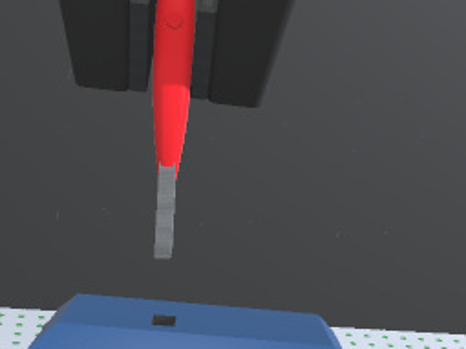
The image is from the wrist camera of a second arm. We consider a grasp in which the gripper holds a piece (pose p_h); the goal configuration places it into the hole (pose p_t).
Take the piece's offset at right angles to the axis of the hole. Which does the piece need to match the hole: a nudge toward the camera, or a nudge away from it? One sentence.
It needs a nudge toward the camera.
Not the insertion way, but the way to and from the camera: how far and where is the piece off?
18.4 mm too far from the camera
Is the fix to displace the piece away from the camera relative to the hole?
No
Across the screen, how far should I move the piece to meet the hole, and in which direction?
0.6 mm to the right
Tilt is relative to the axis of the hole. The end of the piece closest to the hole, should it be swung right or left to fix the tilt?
It should be swung left.
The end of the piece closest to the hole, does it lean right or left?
It leans right.
